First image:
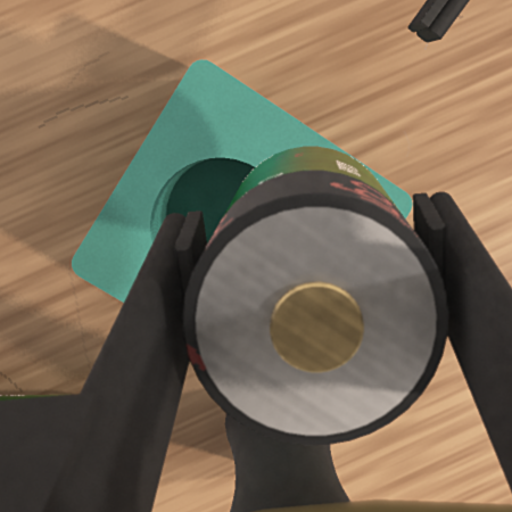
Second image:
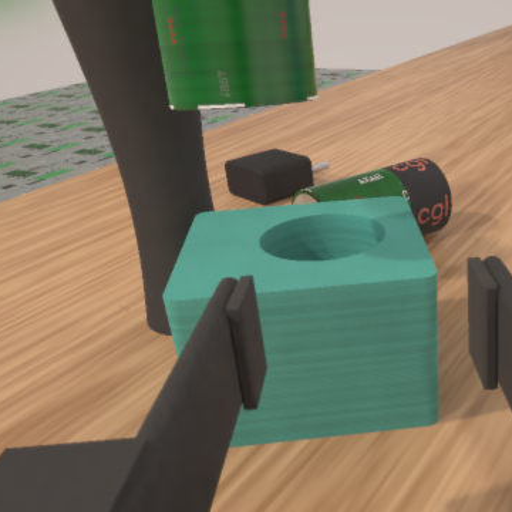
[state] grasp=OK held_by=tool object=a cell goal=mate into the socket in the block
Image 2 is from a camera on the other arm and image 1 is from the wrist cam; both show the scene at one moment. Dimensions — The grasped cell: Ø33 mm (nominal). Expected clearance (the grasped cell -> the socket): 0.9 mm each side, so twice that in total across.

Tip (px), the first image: (311, 228)
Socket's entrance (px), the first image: (221, 228)
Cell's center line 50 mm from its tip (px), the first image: (315, 300)
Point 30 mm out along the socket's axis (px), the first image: (216, 242)
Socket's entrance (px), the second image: (322, 235)
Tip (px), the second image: (245, 104)
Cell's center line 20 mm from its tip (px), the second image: (232, 6)
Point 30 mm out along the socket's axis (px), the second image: (311, 124)
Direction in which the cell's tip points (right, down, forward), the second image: [0.06, 0.92, 0.39]
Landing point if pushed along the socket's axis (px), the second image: (268, 259)
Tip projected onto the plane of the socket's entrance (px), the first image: (298, 213)

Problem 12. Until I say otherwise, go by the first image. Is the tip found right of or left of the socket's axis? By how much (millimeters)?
Right, 19.2 mm

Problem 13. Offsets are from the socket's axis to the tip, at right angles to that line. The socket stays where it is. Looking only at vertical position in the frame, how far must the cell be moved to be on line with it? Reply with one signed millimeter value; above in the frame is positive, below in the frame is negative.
-3.4 mm

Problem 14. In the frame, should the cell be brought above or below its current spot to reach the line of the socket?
Below

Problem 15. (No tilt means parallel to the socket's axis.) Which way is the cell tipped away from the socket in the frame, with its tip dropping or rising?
rising

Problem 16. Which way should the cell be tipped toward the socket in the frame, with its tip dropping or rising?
dropping

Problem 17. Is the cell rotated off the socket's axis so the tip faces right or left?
Right

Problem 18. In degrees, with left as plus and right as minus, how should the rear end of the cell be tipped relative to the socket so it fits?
-4°

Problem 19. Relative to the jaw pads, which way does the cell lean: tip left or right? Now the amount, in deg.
0 deg

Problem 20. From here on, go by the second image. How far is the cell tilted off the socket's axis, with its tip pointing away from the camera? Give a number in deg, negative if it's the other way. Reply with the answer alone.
-7
